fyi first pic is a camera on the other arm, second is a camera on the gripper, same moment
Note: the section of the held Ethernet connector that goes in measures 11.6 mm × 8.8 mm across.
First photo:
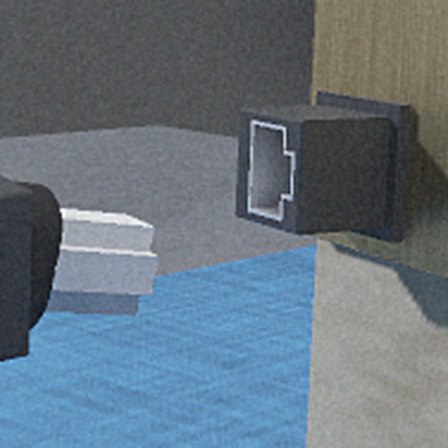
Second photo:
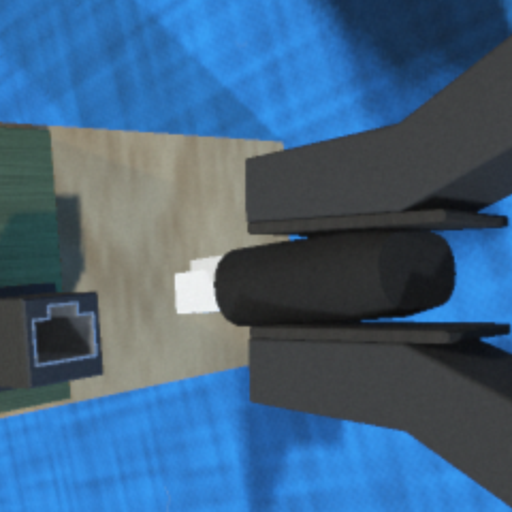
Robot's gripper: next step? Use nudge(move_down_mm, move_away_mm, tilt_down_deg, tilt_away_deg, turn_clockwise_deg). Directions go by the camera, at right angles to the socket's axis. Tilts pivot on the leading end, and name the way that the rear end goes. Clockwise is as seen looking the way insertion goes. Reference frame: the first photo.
nudge(-11.2, 4.5, 8, 5, -3)
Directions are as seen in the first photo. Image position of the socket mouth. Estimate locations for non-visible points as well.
[266, 170]
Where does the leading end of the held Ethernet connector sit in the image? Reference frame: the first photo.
[132, 264]
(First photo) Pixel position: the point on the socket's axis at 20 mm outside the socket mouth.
[146, 177]
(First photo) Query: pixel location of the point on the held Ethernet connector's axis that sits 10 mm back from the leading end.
[66, 260]
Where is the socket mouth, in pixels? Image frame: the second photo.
[65, 338]
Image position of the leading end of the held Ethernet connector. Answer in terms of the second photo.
[203, 292]
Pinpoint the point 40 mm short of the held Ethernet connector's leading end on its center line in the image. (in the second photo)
[373, 274]
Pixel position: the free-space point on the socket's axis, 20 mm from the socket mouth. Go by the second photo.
[138, 340]
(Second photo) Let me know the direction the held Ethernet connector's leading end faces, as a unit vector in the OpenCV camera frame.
[-0.65, 0.07, 0.75]
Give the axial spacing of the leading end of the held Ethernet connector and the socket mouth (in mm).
26 mm
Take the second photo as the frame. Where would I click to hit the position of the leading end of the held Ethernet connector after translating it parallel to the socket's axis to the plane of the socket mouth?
[107, 295]
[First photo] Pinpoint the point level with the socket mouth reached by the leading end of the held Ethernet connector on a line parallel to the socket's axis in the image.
[292, 248]
